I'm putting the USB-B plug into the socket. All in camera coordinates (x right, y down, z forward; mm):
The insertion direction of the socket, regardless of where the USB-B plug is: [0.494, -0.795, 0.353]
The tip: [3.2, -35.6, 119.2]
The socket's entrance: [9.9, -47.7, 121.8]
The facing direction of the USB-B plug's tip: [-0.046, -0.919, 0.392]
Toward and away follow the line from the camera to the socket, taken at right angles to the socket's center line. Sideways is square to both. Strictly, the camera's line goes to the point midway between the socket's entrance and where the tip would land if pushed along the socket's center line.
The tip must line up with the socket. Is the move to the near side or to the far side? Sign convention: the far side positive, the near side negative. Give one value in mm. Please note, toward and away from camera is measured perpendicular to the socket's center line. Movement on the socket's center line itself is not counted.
-2.3
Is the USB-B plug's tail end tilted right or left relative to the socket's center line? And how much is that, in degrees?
30 degrees right
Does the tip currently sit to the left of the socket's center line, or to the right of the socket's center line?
Right
